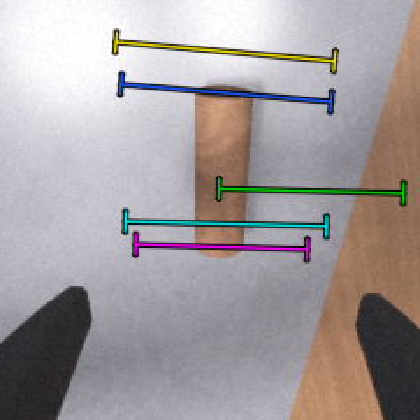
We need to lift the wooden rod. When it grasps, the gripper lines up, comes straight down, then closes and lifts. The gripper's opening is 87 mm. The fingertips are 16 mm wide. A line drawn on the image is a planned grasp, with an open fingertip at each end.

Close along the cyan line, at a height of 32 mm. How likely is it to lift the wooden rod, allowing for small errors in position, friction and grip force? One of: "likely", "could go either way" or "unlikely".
unlikely
